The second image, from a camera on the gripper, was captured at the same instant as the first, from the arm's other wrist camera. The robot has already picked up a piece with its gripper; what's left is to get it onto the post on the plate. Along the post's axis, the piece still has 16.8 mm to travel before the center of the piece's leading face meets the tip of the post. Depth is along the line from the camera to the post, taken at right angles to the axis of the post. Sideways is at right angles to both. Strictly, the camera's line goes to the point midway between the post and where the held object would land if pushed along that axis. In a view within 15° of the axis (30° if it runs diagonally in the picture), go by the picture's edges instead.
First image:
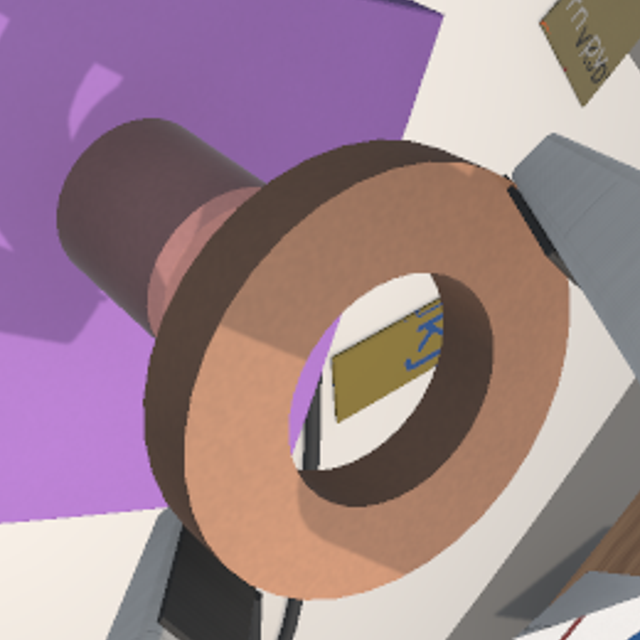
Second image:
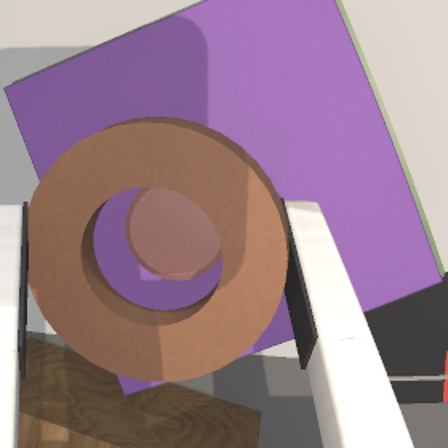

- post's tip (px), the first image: [237, 282]
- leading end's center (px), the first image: [347, 361]
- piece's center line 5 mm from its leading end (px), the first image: [382, 383]
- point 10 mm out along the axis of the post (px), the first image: [299, 330]
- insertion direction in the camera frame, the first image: [-0.62, -0.33, 0.71]
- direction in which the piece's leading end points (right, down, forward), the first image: [-0.58, -0.22, 0.78]
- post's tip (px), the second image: [176, 228]
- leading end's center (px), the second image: [160, 245]
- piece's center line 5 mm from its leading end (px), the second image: [153, 254]
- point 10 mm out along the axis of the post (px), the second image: [168, 237]
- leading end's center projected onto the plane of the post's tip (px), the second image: [173, 230]
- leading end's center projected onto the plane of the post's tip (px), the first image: [238, 277]
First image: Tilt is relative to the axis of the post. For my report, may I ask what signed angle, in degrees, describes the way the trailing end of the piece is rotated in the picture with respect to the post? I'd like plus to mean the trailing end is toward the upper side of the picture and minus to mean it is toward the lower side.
+2°
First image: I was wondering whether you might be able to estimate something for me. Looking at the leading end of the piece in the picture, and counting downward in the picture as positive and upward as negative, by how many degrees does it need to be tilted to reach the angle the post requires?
-2°
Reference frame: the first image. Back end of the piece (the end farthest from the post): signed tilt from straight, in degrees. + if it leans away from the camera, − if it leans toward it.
-7°
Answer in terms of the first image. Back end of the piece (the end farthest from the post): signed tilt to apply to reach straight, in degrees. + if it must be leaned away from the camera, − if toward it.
7°
